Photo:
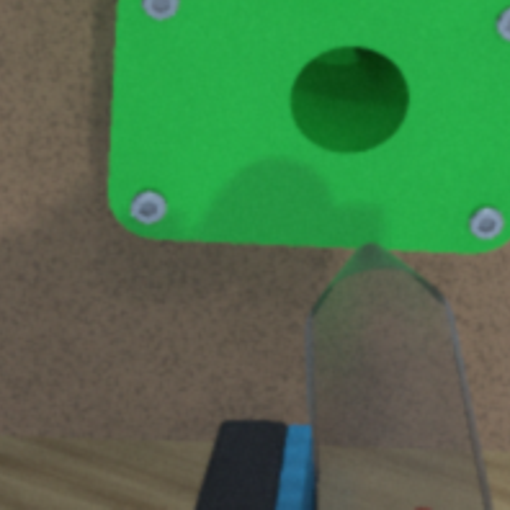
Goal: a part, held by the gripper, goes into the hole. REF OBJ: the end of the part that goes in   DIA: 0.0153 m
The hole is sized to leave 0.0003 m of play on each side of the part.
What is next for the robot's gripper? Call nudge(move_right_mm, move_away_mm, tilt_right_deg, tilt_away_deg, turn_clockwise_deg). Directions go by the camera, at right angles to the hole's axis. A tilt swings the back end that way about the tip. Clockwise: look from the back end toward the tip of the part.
nudge(0.0, 0.2, 0, 0, 0)
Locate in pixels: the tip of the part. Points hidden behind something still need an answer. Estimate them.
(370, 257)
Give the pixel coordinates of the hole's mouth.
(349, 100)
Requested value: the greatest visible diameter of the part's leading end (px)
35 px
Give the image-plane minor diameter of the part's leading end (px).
30 px
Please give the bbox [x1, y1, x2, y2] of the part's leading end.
[353, 242, 388, 272]
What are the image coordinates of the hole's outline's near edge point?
(342, 46)
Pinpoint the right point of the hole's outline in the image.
(409, 92)
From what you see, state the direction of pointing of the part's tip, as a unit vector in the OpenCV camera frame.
[-0.07, -0.33, 0.94]
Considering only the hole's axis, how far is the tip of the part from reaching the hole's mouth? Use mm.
38 mm
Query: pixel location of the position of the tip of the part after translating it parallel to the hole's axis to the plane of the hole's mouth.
(349, 99)
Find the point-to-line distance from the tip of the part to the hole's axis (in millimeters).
0 mm
